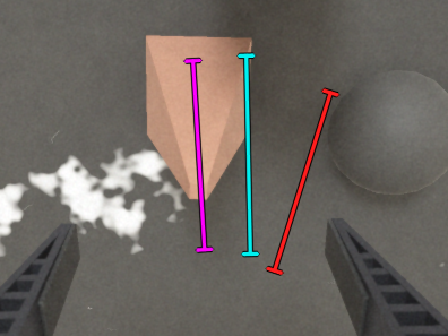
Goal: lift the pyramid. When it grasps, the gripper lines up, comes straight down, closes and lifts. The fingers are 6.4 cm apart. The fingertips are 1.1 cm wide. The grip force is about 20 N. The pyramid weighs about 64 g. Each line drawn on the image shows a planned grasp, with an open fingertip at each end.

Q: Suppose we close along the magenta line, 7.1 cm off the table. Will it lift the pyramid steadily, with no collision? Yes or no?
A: Yes
